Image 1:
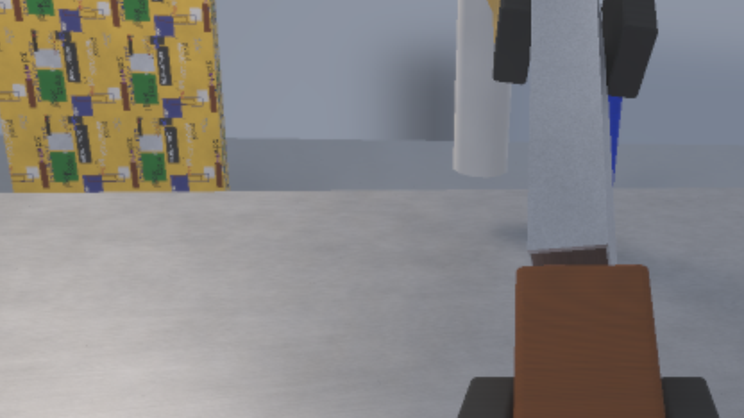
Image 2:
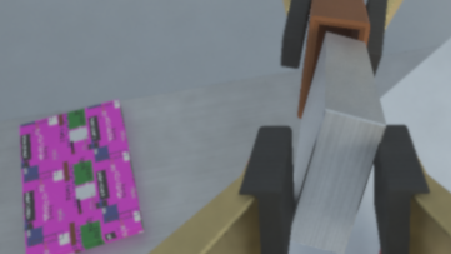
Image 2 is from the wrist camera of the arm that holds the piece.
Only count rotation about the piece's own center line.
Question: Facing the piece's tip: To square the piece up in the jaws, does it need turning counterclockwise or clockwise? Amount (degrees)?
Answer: clockwise, 17°

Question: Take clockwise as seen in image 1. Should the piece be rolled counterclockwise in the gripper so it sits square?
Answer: no

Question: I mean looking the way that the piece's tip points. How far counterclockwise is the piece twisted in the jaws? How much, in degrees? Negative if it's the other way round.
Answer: -17
